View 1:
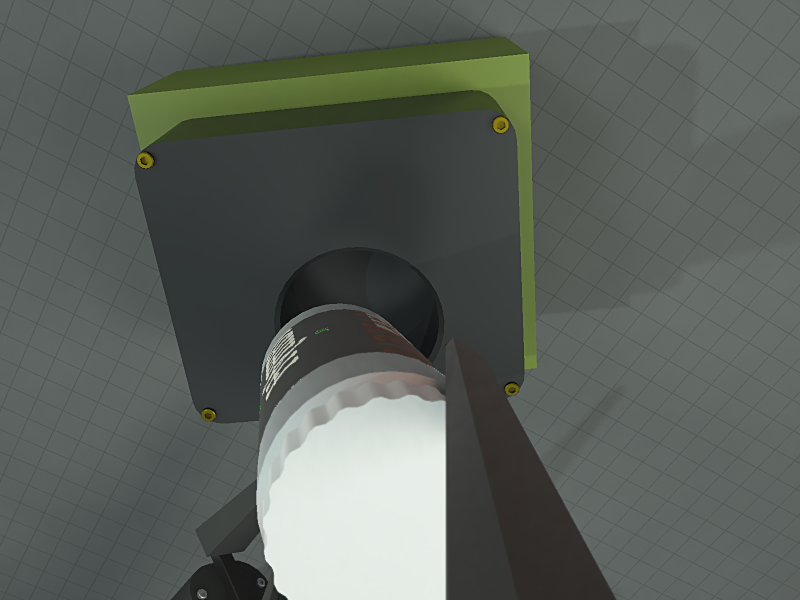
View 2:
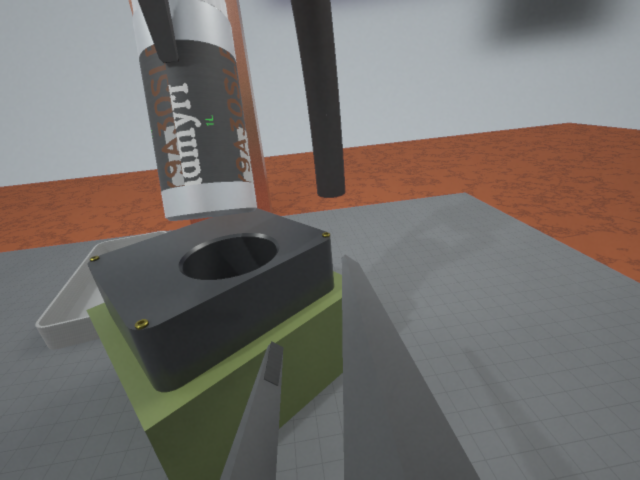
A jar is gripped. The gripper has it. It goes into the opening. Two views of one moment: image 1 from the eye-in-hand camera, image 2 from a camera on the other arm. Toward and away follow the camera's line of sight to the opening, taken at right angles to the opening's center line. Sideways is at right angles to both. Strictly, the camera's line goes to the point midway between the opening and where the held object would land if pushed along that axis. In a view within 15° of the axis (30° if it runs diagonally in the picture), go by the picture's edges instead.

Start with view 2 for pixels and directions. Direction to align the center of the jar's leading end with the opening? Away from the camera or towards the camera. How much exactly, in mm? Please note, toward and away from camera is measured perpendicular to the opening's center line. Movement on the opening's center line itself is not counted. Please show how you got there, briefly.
View 2: leading end at [213, 216], opening at [230, 253]
View 1: leading end at [337, 377], opening at [359, 326]
Let g be the gap along the axis, d the offset away from view 2's camera, and s the offset to the right in view 2
s ≈ -4.6 mm
In view 2 it looks 24.4 mm out along the axis: 0.91 g + 0.42 d = 24.4
In view 1 it looks 18.4 mm out along the axis: 0.45 g - 0.88 d + 0.16 s = 18.4
Solving: g = 29.8 mm, d = -6.5 mm
Final answer: away, 6.5 mm

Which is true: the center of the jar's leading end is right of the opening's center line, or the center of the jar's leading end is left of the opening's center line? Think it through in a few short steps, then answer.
Leading end at [213, 216], opening at [230, 253]
Gap along the axis ≈ 29.9 mm
Pushed straight in, it lands at [224, 259]
Its miss has a component of 7.3 px left
Scale that way ≈ 1.58 px/mm
Offset = 7.3 / 1.58 = 4.6 mm
Final answer: left

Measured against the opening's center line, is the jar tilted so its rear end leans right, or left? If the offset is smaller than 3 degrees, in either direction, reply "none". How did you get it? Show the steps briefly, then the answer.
Leading end at [213, 216]
50 mm back along its center line: [200, 132]
If it were straight, that would be at [192, 130]
The difference has a component of 7.3 px right
At about 1.85 px/mm, that's 7.3 / 1.85 = 3.9 mm
Its rear end leans asin(3.9 / 50) = 4° that way, so its leading end points left
Final answer: right

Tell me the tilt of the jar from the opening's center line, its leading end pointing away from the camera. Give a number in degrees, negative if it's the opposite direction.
-20

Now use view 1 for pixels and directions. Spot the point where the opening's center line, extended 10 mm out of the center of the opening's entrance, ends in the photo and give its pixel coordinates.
[357, 338]

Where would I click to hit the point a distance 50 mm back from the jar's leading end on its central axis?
[353, 416]

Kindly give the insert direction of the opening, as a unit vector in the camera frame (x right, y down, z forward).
[0.00, -0.42, 0.91]

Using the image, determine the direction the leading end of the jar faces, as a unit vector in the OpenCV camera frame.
[-0.18, -0.12, 0.98]

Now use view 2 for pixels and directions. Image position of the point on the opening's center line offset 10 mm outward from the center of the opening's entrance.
[227, 239]

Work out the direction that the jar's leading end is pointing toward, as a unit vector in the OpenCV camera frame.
[0.12, 0.99, 0.09]

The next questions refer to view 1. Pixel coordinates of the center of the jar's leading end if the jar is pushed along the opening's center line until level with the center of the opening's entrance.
[343, 337]
